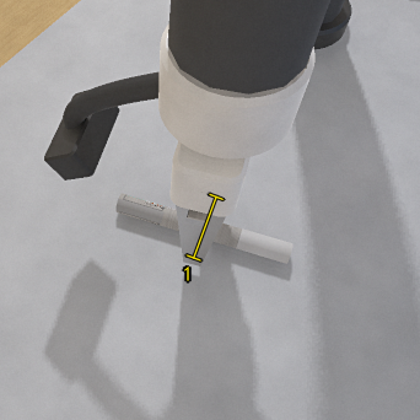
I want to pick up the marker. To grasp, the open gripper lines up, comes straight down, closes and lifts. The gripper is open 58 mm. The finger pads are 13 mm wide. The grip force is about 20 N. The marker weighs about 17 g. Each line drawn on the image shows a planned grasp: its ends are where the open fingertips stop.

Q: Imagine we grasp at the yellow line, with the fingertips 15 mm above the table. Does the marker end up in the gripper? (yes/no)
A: no
